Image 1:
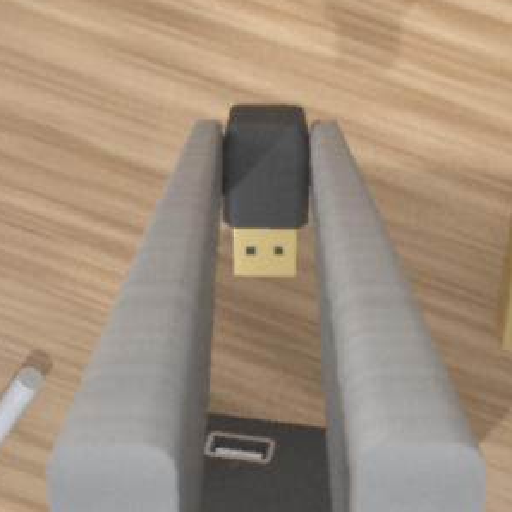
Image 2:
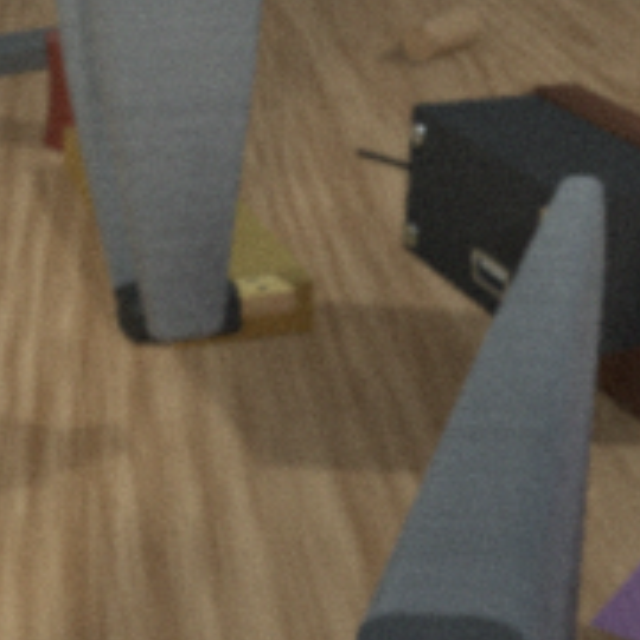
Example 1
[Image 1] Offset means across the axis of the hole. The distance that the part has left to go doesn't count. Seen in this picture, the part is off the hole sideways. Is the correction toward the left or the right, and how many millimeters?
Toward the left, 5.0 mm

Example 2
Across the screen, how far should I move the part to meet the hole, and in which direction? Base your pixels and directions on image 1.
5.0 mm to the left

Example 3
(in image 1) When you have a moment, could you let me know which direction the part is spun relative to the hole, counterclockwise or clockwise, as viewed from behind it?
Counterclockwise

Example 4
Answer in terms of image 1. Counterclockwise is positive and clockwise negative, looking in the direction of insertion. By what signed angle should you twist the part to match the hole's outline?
-10°

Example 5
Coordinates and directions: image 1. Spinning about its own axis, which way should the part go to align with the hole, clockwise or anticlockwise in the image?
It should go clockwise.

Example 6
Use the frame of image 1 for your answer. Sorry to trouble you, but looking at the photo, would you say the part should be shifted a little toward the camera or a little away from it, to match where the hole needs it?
away
